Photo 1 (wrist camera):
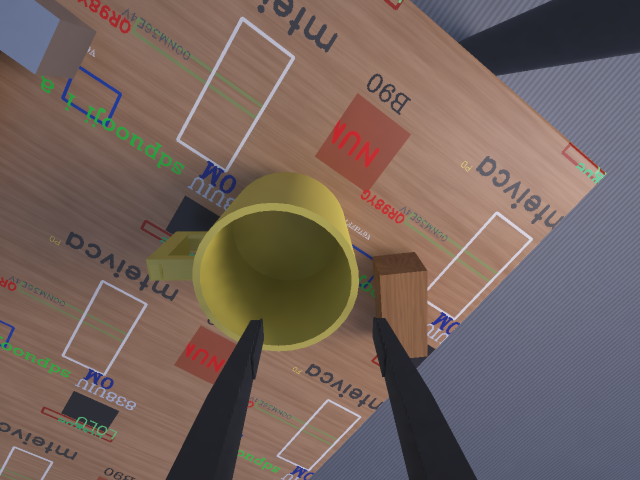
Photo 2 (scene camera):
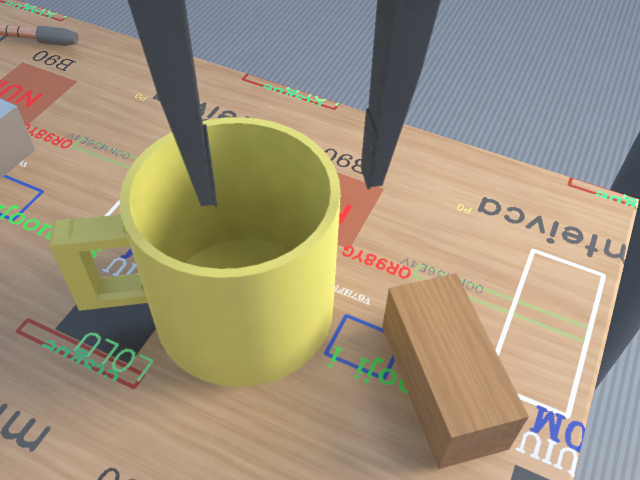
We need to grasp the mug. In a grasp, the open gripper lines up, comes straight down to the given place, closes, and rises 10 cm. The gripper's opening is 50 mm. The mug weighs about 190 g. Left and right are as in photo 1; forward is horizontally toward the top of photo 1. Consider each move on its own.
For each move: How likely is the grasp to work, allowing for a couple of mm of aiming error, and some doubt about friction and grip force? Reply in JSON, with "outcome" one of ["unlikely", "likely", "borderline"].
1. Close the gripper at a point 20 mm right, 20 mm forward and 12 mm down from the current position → {"outcome": "unlikely"}
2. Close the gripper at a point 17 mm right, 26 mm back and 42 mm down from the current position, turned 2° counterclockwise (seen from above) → {"outcome": "unlikely"}
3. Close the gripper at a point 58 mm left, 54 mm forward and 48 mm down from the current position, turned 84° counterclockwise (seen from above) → {"outcome": "unlikely"}
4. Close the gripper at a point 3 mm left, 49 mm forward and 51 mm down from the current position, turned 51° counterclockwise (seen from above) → {"outcome": "likely"}
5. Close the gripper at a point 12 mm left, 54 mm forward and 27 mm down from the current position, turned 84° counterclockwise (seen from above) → {"outcome": "likely"}
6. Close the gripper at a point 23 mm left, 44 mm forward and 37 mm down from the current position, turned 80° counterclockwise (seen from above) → {"outcome": "likely"}
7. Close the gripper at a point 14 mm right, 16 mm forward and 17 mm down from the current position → {"outcome": "borderline"}
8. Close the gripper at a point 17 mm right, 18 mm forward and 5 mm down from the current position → {"outcome": "unlikely"}
